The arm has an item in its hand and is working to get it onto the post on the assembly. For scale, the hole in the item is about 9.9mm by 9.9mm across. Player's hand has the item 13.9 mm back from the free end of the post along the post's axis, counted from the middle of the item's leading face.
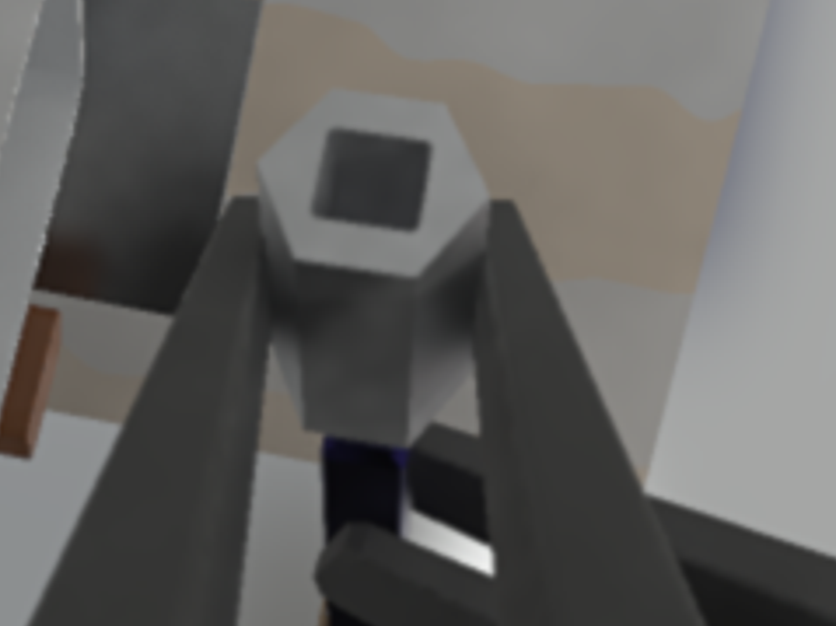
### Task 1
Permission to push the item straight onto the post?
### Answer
Yes. It's lined up and straight, so slide it straight on.
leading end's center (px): (370, 357)
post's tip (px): (368, 417)
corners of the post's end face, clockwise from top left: (339, 379), (409, 390), (398, 457), (327, 445)
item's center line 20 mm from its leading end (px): (371, 258)
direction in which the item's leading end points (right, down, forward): [0.01, 0.67, 0.74]
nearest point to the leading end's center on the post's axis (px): (369, 357)
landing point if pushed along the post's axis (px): (370, 418)
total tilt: 0°
